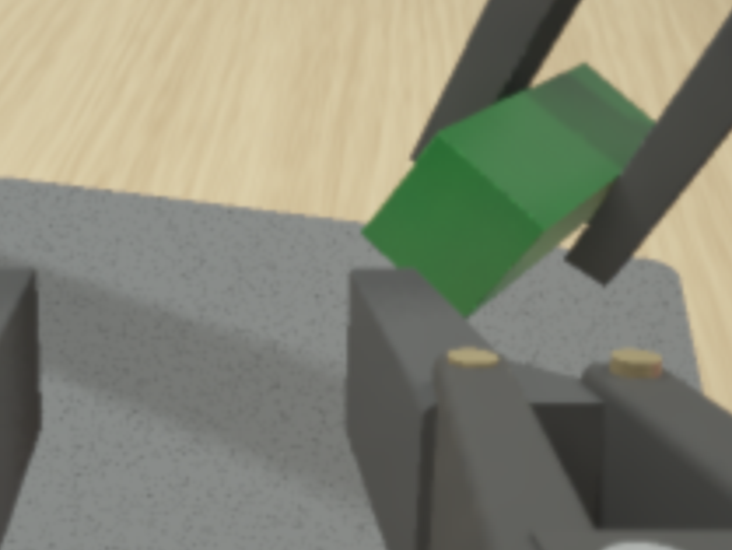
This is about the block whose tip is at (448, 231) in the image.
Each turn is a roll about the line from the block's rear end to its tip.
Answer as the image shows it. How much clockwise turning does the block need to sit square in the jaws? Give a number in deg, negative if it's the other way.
-9
